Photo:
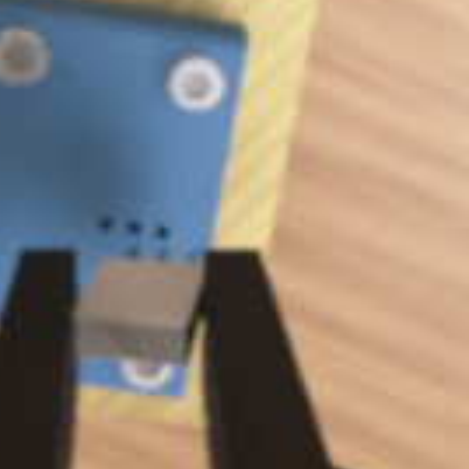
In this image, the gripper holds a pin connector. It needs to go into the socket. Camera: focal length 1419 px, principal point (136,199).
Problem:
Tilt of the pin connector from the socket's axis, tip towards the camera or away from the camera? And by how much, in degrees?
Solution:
Away, 2°
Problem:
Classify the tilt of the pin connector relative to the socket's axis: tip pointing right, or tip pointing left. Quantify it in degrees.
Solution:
Right, 9°
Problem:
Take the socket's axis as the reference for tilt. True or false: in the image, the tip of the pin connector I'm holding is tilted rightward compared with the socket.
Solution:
True
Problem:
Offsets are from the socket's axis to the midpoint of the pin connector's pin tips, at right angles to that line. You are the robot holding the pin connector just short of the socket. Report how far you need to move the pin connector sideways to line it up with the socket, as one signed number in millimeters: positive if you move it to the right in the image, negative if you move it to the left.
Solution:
-4 mm
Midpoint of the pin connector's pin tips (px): (165,252)
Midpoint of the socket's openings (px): (133,228)
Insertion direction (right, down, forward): [0.00, -0.34, 0.94]
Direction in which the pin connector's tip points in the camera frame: [0.16, -0.32, 0.94]
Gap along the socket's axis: 11 mm
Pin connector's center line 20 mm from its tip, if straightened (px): (169,326)
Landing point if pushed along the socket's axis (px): (163,218)
